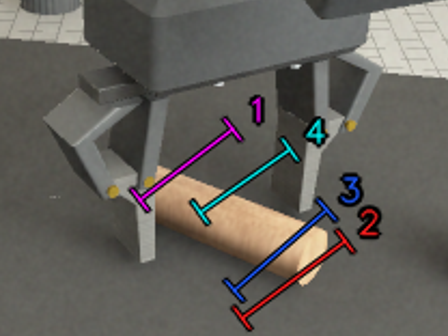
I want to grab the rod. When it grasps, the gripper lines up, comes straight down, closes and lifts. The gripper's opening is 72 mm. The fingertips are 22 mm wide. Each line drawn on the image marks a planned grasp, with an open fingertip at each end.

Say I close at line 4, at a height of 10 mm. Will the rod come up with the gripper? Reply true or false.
false
